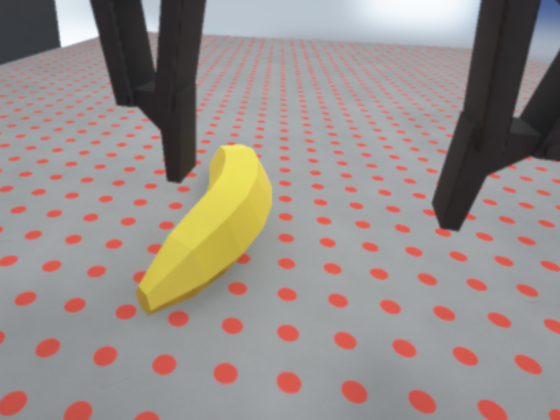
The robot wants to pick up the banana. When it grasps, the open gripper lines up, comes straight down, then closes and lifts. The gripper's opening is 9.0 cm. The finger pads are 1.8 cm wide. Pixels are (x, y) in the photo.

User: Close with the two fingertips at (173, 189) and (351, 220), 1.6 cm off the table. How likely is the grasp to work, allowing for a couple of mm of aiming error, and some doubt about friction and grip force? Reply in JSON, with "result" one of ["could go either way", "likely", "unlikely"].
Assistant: {"result": "could go either way"}
